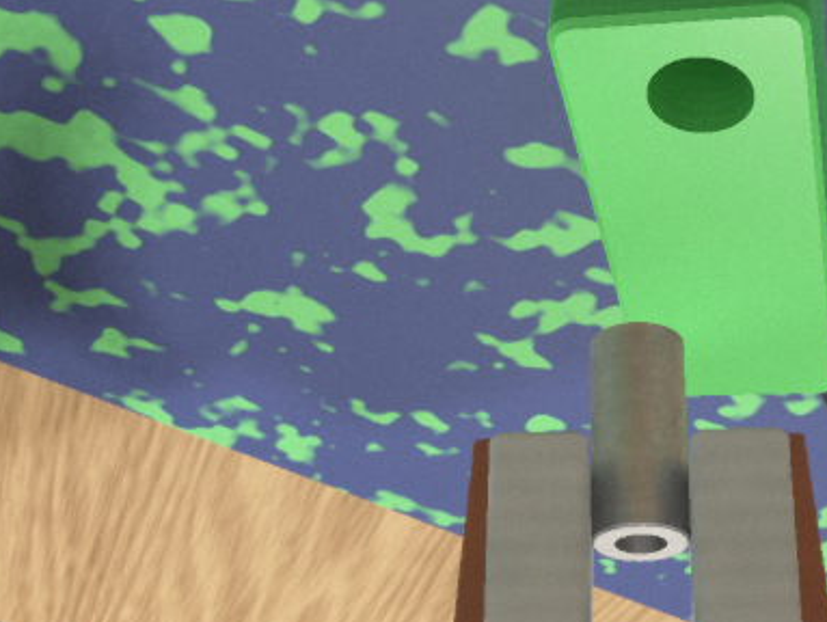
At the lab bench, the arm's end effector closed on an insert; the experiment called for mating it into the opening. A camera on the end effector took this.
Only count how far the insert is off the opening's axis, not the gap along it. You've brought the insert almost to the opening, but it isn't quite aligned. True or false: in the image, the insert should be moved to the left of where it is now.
False
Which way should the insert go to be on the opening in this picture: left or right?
right
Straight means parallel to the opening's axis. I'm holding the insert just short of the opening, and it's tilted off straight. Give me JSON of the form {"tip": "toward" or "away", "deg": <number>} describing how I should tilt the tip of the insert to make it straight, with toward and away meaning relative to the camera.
{"tip": "away", "deg": 6}
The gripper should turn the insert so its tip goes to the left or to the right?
So the tip goes to the right.
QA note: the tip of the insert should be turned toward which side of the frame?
Right
